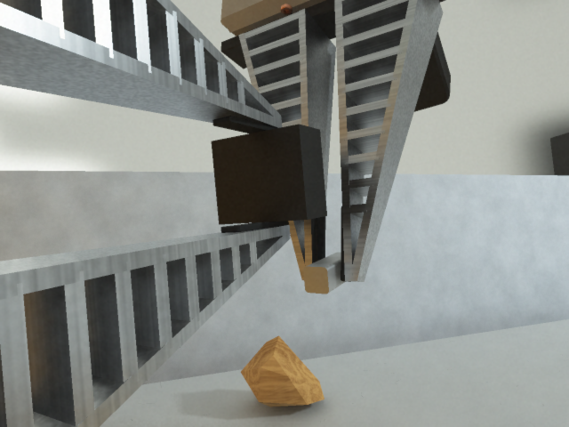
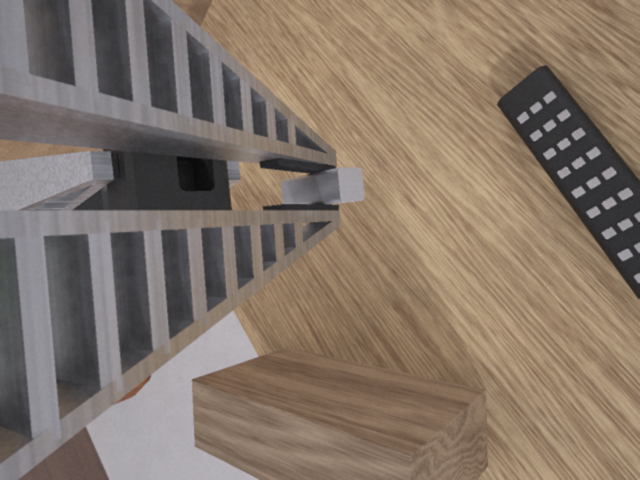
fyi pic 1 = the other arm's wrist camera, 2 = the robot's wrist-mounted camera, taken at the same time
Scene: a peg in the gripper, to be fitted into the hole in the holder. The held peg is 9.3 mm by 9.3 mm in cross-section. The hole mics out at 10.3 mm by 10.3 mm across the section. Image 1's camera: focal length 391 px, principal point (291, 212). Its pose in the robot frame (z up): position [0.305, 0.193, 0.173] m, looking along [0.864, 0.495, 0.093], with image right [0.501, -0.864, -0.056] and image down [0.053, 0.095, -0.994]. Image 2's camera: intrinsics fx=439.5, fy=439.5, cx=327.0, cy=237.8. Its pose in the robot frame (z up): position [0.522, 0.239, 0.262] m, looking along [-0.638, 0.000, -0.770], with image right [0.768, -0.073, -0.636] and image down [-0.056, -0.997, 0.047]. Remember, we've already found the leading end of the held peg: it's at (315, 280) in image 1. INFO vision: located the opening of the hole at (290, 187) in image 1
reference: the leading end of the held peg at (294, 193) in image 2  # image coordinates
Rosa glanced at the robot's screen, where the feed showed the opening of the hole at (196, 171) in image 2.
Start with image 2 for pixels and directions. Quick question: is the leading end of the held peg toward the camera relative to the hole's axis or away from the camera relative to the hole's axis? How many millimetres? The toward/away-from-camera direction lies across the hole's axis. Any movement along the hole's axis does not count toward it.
Away, 30.4 mm
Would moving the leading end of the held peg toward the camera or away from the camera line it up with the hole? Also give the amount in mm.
Toward, 30.4 mm
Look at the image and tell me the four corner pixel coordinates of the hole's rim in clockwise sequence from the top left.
(175, 151), (211, 153), (215, 190), (179, 191)
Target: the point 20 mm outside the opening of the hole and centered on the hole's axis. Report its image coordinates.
(236, 158)
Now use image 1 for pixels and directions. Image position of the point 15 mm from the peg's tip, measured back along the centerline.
(334, 270)
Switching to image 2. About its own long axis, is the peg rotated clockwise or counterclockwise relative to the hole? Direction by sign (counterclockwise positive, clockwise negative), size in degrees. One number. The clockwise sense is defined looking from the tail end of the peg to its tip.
1
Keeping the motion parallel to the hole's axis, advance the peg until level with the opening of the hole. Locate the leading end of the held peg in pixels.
(293, 193)
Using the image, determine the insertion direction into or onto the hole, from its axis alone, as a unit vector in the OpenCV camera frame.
[-0.68, 0.05, 0.73]
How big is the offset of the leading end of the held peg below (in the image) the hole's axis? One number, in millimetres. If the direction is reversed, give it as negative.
12.8
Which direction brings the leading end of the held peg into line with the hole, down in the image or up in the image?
Up
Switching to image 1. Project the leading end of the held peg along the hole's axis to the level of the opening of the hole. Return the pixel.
(315, 280)
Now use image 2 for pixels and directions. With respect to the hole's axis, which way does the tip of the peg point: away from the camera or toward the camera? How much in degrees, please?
Away, 2°
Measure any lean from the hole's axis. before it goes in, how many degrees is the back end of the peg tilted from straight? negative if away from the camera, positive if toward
+2°
